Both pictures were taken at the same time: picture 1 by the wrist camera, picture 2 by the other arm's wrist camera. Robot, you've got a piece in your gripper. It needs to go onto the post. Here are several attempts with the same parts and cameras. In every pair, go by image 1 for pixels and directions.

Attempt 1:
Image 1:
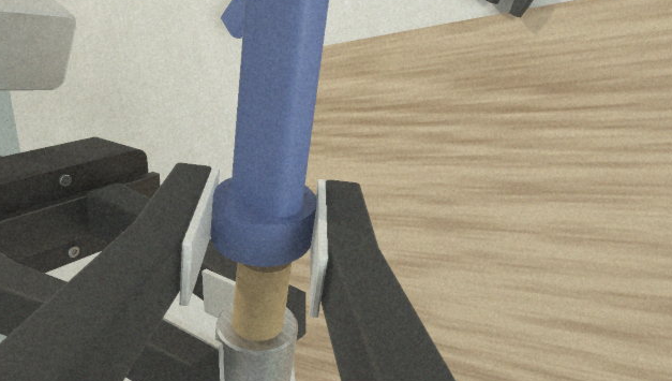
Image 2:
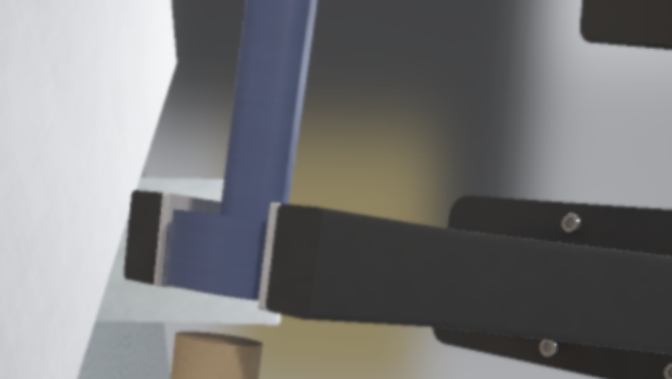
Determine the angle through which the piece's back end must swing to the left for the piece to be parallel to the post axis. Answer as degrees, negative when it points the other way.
0
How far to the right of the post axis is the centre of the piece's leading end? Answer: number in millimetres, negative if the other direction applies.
-1.4
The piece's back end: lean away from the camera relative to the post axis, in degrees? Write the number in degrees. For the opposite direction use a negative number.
-1
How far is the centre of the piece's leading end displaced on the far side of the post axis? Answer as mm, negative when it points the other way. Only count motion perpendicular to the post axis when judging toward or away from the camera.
-2.7
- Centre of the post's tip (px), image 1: (265, 256)
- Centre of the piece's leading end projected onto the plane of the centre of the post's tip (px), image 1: (258, 262)
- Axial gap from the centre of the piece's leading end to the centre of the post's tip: 7.2 mm

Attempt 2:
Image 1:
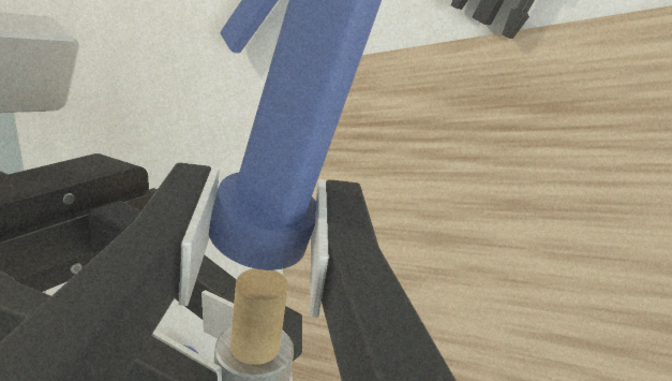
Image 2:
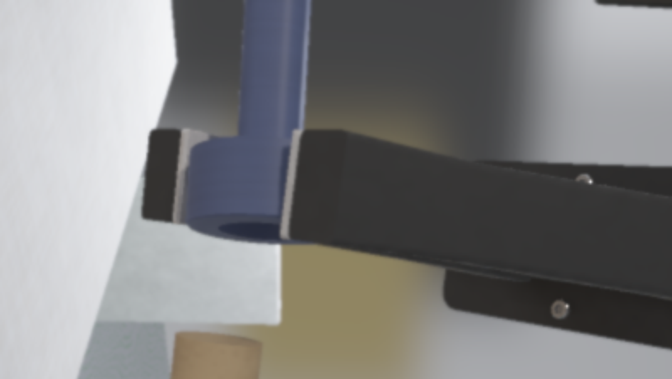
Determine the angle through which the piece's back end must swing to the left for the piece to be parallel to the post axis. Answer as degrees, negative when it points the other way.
10
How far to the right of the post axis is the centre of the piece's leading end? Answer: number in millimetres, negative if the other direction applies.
-2.5
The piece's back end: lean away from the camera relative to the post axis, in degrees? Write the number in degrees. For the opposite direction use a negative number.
-4
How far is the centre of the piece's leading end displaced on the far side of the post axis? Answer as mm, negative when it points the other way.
-4.7
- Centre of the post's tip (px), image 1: (262, 283)
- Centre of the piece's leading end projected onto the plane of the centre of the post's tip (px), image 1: (251, 294)
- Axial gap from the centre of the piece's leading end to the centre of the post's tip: 17.0 mm

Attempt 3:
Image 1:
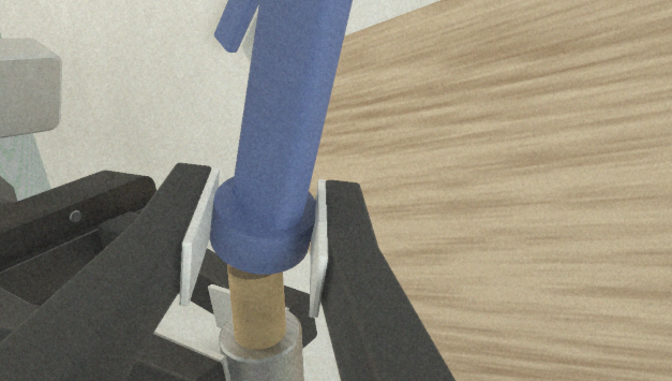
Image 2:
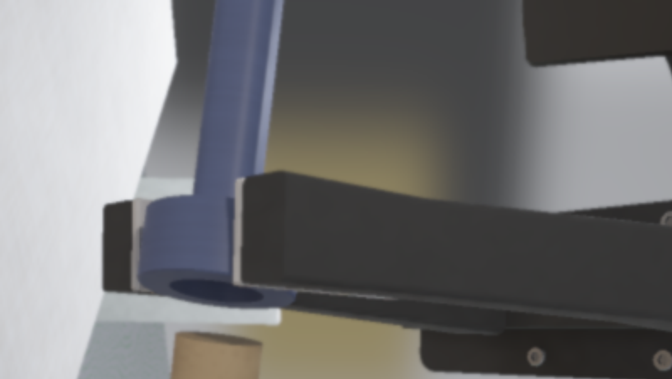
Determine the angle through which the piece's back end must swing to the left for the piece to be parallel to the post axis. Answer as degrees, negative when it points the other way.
11
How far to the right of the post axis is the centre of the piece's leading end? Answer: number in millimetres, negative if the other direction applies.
1.8
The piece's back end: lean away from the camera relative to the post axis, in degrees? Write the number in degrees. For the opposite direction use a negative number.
-12
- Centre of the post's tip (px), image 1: (254, 263)
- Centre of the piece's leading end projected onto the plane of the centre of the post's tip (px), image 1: (261, 262)
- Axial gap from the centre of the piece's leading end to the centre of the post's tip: 7.0 mm

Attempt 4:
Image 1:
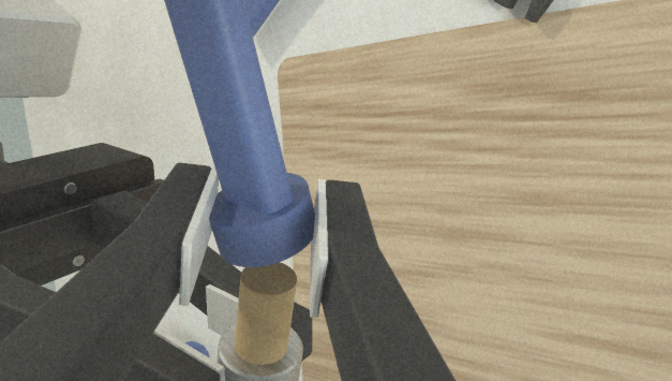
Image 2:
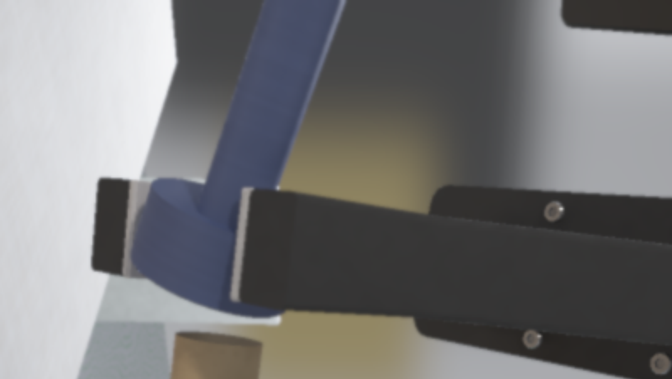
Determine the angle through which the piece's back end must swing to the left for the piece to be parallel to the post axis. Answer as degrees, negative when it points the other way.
-19
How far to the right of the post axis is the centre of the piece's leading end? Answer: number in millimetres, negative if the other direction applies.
-1.2
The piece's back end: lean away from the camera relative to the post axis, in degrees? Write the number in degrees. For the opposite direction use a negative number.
-1
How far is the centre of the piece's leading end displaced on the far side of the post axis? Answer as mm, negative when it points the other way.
4.1
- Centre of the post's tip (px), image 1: (269, 276)
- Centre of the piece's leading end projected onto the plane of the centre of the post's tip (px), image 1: (265, 266)
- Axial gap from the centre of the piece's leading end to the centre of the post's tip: 8.7 mm

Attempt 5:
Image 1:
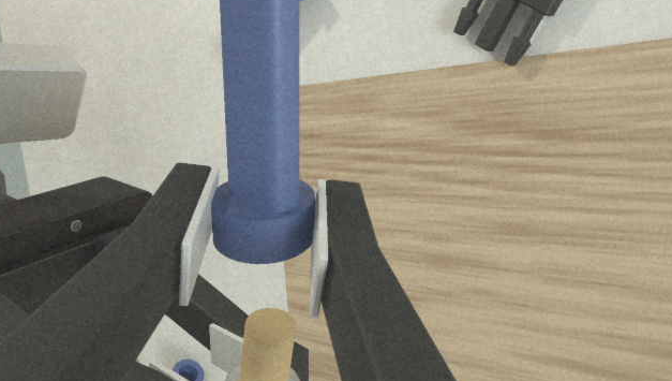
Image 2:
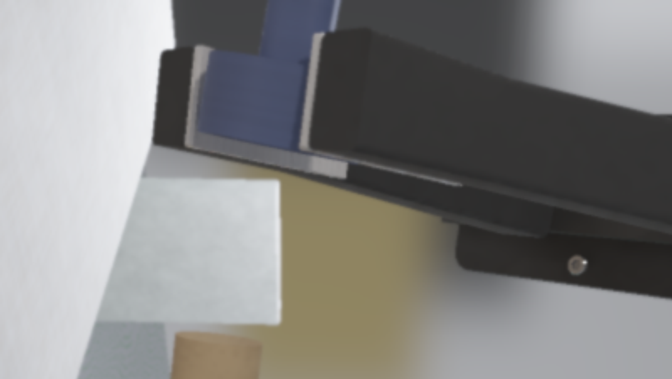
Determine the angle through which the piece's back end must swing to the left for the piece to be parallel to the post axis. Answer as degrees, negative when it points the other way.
-7
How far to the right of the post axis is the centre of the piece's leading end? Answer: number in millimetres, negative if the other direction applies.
-4.2
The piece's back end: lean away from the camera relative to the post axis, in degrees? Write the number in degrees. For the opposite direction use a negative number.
1
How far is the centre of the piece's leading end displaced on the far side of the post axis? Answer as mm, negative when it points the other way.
-3.7
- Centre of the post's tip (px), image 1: (270, 324)
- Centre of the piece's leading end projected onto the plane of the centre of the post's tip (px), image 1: (253, 333)
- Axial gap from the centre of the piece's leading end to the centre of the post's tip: 29.3 mm

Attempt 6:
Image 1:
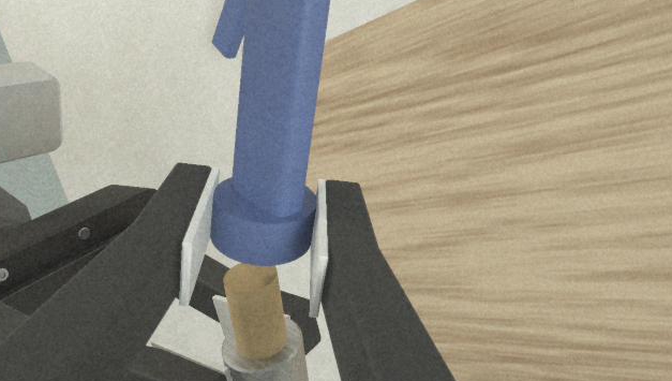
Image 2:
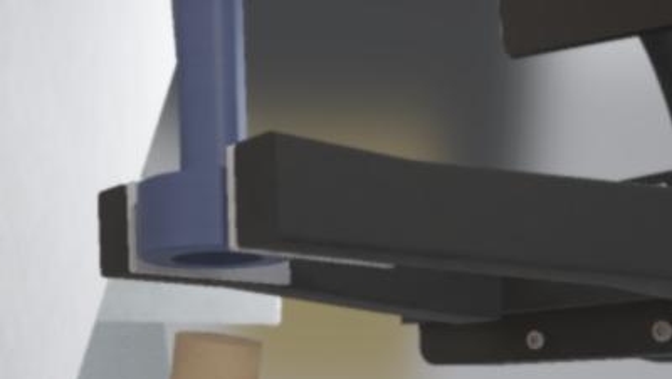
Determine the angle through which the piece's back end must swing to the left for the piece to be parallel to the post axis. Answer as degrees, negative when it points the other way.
13
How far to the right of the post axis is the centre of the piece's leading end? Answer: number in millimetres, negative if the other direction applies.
4.2
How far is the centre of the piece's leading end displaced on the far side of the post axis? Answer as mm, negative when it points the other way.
-2.5
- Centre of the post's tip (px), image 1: (250, 275)
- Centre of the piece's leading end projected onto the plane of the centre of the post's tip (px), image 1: (268, 277)
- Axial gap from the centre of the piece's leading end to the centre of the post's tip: 11.9 mm
